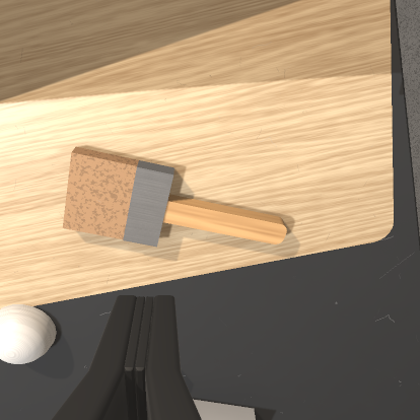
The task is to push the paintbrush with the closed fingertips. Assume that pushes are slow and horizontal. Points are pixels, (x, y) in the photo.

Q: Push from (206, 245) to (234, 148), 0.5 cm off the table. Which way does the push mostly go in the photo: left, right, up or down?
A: up

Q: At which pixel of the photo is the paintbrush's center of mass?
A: (154, 205)

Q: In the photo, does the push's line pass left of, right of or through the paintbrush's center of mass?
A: Right of it

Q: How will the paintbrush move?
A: It slides, and turns counterclockwise by about 45° (seen from above).
